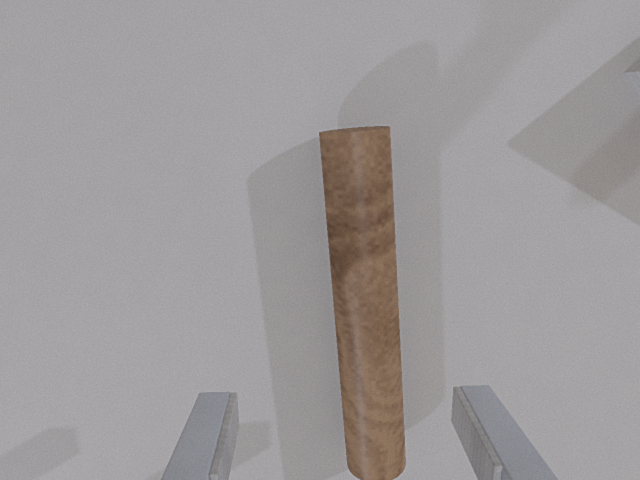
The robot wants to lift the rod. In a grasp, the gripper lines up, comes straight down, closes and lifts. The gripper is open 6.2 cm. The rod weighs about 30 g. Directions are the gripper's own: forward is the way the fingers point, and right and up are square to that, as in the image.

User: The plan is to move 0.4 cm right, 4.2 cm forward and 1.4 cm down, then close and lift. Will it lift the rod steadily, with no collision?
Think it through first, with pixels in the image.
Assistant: Open fingertips: (266, 374) and (430, 370)
Their height above the table: 0.5 cm
Way in: clear.
The fingers overlap it by 1.7 cm from their tips.
Width at the pads: 2.2 cm
Once gripped, the pads press on it head-on.
Weight: about 30 g
Center of mass: (366, 311), 2.7 cm horizontally from the middle of where it's gripped
The pads can hold that.
Answer: Yes.
